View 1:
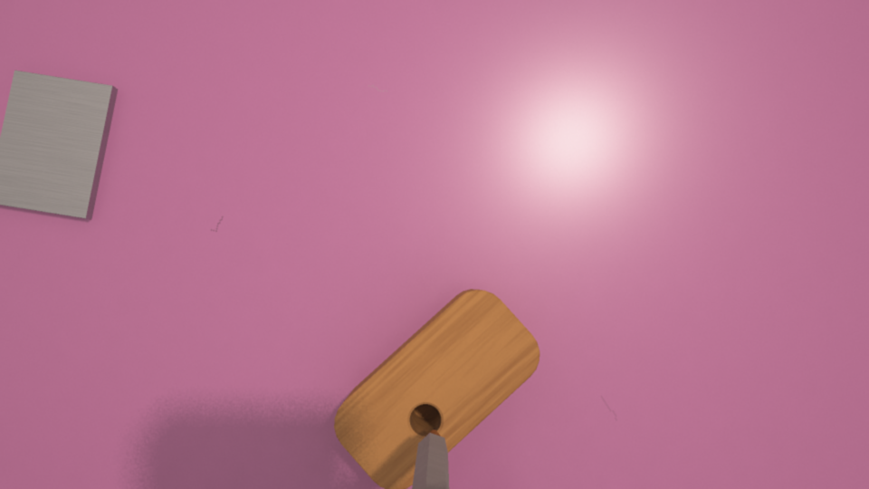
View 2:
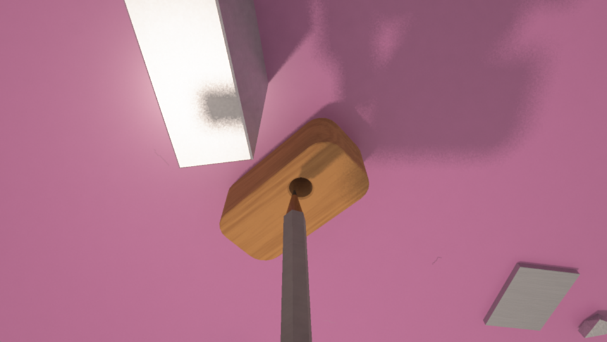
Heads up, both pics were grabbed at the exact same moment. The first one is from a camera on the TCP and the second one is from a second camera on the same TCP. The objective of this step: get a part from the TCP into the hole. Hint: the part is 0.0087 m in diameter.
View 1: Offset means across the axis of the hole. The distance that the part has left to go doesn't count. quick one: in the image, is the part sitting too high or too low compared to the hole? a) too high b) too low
b
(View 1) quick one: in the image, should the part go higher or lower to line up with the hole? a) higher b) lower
a
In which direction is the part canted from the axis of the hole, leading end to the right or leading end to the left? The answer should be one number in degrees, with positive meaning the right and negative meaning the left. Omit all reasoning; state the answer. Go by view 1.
1
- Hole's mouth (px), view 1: (425, 420)
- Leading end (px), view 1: (434, 429)
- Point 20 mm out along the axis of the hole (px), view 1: (424, 437)
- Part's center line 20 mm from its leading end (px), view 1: (433, 449)
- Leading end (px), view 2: (294, 190)
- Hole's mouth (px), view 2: (300, 188)
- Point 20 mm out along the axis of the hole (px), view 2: (301, 216)
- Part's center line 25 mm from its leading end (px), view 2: (294, 228)
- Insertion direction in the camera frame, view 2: [-0.01, -0.51, 0.86]
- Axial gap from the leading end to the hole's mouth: 4.5 mm
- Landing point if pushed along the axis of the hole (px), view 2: (294, 185)
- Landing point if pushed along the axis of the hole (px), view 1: (434, 426)
